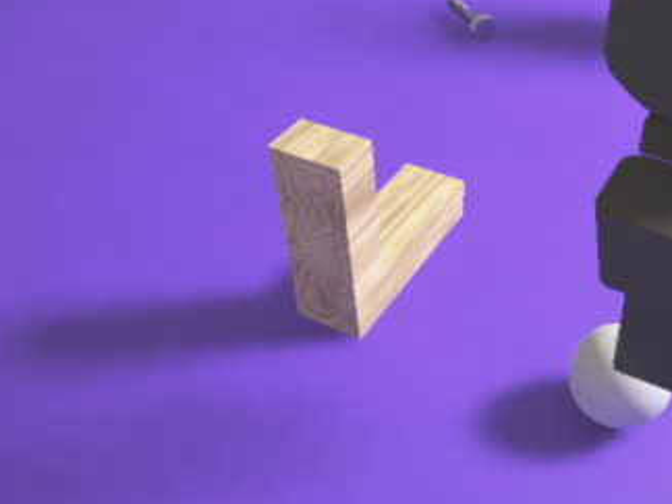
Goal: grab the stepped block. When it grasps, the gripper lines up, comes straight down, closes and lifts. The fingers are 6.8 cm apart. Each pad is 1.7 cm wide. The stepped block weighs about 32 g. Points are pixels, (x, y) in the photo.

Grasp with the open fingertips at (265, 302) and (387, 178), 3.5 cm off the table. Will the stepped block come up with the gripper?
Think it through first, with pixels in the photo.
Way in: clear.
The fingers overlap it by 3.6 cm from their tips.
Width at the pads: 1.5 cm
Once gripped, the pads press on it head-on.
Weight: about 32 g
Center of mass: (363, 233), 1.7 cm horizontally from the middle of where it's gripped
The pads can hold that.
Answer: Yes.
